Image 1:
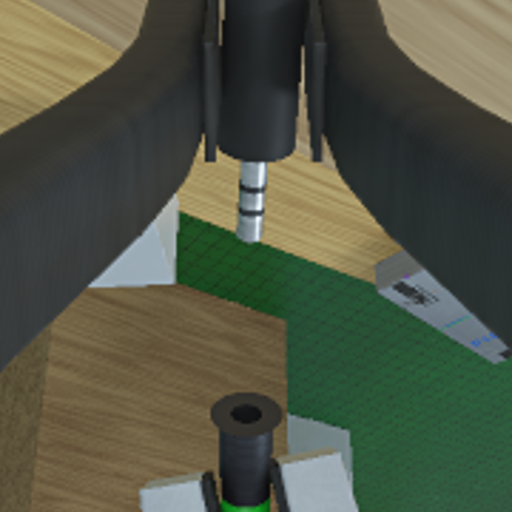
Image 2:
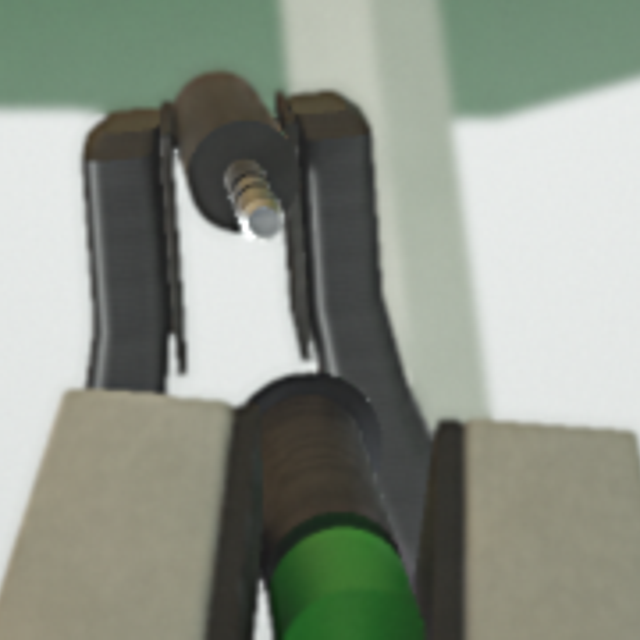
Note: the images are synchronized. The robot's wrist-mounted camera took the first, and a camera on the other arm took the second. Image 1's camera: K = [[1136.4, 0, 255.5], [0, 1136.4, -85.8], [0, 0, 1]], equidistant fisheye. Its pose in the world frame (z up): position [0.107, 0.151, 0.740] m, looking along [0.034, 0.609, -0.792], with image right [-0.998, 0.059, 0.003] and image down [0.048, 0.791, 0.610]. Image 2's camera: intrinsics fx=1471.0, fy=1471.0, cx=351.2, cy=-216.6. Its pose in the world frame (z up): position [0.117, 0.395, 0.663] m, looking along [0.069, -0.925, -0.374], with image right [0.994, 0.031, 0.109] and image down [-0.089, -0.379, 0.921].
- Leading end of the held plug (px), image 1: [249, 237]
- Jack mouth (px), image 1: [246, 414]
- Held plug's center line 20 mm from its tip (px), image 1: [258, 101]
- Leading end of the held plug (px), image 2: [263, 222]
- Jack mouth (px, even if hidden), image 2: [303, 450]
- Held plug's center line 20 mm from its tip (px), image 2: [236, 160]
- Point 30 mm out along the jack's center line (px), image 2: [265, 284]
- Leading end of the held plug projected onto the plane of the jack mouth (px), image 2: [295, 344]
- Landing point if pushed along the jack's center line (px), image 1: [247, 385]

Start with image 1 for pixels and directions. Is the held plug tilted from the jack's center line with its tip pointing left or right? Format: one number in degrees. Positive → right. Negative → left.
-3

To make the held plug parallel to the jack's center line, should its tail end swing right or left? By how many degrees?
3° left

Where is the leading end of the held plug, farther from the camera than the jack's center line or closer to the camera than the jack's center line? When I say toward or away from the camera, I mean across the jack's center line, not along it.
Farther

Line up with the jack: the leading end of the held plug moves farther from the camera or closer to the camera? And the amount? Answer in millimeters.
6.7 mm closer

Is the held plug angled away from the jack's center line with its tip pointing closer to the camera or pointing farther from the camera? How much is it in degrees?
1° farther

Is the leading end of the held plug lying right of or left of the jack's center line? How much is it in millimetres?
0.1 mm right
